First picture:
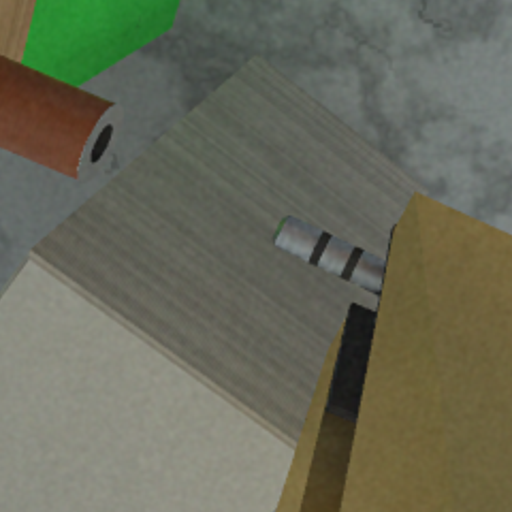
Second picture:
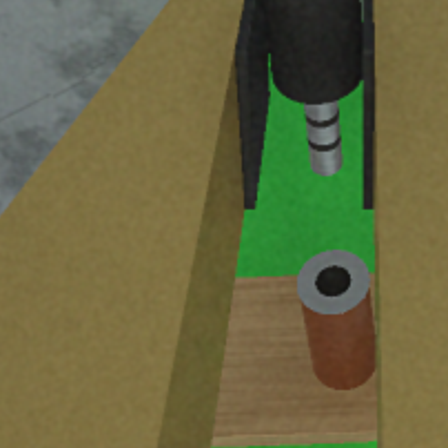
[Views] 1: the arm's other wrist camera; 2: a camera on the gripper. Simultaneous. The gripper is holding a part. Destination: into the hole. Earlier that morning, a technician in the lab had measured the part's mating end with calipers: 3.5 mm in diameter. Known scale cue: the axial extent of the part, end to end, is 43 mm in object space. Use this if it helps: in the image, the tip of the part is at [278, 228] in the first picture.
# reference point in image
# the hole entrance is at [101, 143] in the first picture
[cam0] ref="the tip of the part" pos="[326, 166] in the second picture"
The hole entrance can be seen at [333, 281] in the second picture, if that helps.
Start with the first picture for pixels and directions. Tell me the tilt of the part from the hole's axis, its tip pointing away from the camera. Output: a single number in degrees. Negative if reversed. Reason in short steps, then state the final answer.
If it were straight, the part would be seen about 84° from end-on
It's seen about 84° from end-on
Its rear end leans 84 - 84 = 0°
So: 0

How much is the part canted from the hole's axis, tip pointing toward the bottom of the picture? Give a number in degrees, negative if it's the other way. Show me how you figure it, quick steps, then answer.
Tip at [278, 228]
10 mm back along its center line: [368, 271]
If it were straight, that would be at [370, 267]
The difference has a component of 4.6 px toward the bottom of the picture
At about 10.05 px/mm, that's 4.6 / 10.05 = 0.5 mm
Its rear end leans asin(0.5 / 10) = 3° that way, so its tip points toward the top of the picture
So: -3
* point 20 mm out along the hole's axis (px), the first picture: [289, 223]
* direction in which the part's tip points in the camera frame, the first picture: [-0.90, -0.44, -0.05]
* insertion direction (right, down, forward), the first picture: [-0.92, -0.40, -0.06]
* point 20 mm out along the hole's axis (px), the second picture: [315, 161]
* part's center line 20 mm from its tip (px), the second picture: [314, 24]
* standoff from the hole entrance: 19.1 mm
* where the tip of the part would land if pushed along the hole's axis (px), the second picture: [342, 280]
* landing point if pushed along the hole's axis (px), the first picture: [98, 152]

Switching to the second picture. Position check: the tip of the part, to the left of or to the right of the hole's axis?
right

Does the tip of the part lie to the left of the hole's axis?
no
